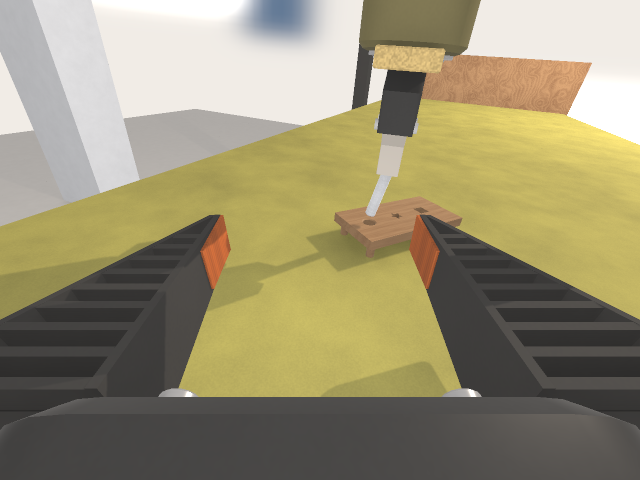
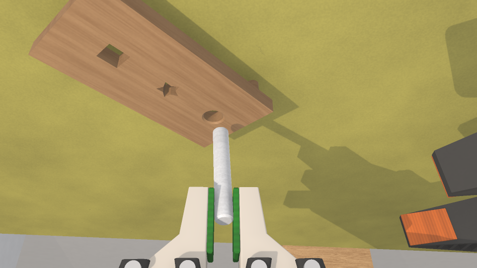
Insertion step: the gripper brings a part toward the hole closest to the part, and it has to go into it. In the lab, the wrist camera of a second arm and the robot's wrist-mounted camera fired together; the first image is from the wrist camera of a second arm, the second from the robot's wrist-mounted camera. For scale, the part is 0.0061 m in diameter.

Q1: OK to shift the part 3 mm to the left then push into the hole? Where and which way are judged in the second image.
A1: No. Swing the part's back end 11 degrees away from the viewer, pivoting on its tip. Then make that move, and guide it straight in.
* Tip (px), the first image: (369, 214)
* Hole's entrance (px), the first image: (369, 221)
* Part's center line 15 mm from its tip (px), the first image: (378, 193)
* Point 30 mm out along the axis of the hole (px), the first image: (377, 175)
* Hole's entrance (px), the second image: (213, 117)
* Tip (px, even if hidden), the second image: (220, 131)
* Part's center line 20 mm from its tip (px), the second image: (222, 170)
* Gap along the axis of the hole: 7 mm
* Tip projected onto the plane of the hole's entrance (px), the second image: (220, 118)
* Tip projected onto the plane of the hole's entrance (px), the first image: (368, 223)
